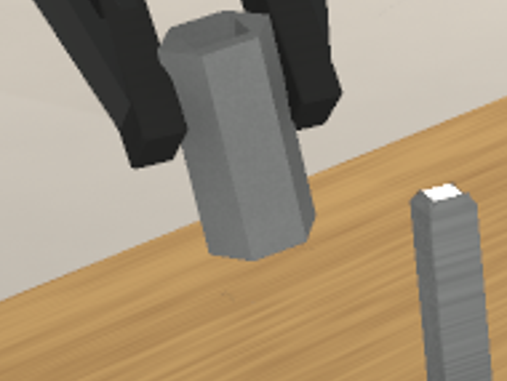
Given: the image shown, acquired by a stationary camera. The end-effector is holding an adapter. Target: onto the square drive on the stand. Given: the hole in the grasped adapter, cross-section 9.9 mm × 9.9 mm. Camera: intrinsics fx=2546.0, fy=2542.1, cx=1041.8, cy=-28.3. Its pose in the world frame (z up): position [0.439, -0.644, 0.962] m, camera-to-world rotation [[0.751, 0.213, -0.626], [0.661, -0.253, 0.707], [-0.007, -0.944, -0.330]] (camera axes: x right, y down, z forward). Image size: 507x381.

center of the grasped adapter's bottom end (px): [263, 235]
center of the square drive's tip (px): [442, 192]
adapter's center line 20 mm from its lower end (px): [238, 134]
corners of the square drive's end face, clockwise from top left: [413, 190], [453, 180], [471, 193], [431, 204]
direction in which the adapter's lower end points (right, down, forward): [0.10, 0.92, 0.39]
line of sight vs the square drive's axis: 67 deg
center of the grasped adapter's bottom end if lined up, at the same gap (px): [441, 186]
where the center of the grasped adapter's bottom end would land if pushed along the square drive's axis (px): [264, 241]
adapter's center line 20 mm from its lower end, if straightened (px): [251, 131]
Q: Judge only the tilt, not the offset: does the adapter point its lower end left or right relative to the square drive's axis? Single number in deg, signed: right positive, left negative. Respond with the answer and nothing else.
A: 6
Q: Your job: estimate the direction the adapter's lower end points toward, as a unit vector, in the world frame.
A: [0.03, 0.11, -0.99]
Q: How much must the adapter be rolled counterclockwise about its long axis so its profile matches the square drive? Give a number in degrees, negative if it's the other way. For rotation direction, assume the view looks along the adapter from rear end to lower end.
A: 1
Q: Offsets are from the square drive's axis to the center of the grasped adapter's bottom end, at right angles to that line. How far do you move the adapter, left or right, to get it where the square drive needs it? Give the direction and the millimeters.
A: 31.6 mm right
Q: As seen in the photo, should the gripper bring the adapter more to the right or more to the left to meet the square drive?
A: It should bring it more to the right.
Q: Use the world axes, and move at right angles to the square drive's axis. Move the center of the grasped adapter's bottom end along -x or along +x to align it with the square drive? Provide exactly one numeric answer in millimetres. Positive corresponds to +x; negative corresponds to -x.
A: 6.4
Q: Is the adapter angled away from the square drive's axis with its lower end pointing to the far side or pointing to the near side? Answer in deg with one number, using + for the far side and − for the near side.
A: 2
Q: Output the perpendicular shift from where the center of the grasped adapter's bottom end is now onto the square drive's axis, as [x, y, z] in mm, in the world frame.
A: [6.4, 33.3, 0.0]
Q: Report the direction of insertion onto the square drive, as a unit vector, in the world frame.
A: [0.00, 0.00, -1.00]
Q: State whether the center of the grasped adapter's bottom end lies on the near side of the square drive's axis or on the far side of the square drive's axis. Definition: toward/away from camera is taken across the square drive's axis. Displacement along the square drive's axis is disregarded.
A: near side
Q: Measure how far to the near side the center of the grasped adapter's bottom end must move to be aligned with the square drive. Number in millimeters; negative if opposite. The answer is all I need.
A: -12.2
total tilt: 6 deg
